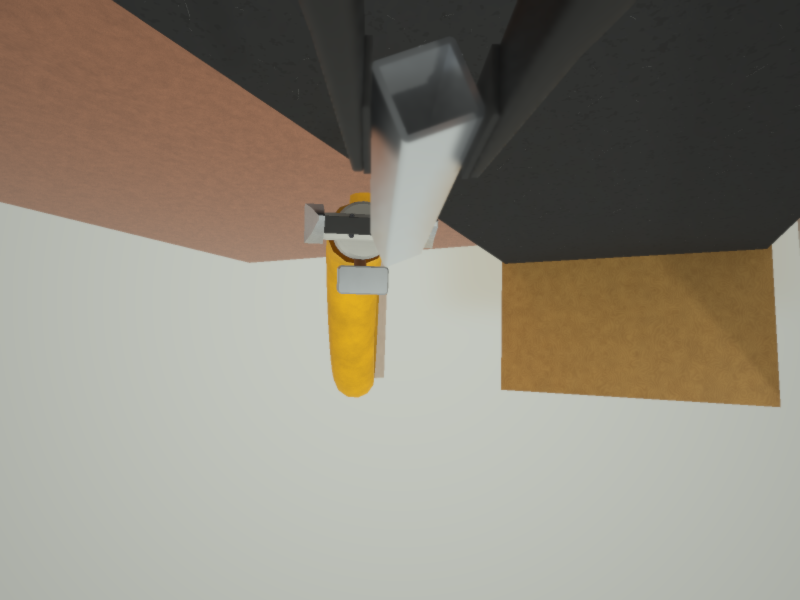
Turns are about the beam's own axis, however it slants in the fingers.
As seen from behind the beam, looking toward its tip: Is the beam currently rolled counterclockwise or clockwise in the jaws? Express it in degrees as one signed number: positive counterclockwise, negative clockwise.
23
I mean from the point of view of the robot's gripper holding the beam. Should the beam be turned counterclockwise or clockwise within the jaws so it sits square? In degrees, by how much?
Clockwise, 23 degrees
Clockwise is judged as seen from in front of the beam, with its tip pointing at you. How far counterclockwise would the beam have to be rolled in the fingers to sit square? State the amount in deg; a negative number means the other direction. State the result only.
23
